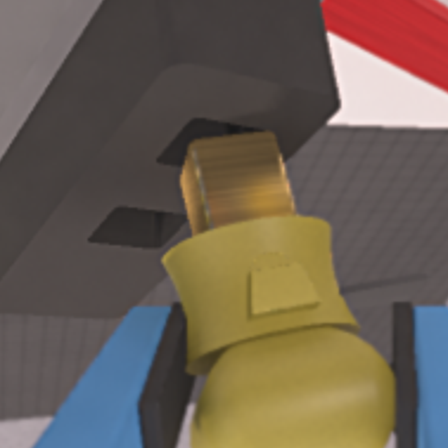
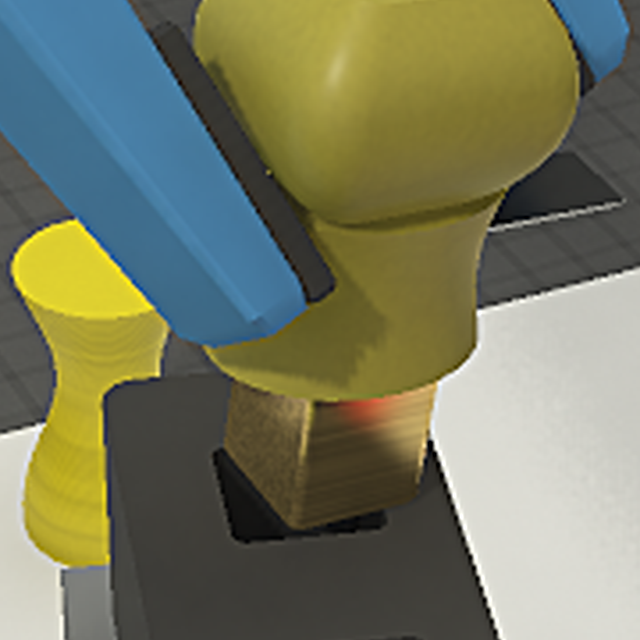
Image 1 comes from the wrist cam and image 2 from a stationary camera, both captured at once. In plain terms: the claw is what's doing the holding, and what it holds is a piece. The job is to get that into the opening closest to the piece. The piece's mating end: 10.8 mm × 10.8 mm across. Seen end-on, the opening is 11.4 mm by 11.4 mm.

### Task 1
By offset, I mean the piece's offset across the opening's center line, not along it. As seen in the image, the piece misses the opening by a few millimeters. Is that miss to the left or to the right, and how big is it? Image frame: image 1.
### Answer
To the right, 1.4 mm
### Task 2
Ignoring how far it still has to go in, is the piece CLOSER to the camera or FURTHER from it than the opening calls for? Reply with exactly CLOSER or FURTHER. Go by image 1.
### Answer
FURTHER
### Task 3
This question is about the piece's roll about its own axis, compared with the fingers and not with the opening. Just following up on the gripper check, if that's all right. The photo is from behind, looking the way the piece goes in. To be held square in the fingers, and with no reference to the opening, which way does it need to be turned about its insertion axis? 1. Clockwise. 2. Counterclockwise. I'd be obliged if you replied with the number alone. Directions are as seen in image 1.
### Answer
2
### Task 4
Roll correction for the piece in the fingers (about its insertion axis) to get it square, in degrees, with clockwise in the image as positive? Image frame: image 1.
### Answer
-17°
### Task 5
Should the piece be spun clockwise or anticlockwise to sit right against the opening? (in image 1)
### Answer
clockwise
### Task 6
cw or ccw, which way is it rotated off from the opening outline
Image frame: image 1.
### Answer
ccw
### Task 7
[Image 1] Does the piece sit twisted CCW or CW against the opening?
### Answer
It sits twisted 20° CCW.
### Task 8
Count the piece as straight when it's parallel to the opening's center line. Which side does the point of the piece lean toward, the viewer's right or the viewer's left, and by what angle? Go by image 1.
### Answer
The viewer's left, 6°
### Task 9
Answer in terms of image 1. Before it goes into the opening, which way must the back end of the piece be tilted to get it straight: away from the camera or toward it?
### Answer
The back end must be tilted 4° toward the camera.
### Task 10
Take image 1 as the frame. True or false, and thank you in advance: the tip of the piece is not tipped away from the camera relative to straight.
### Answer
True
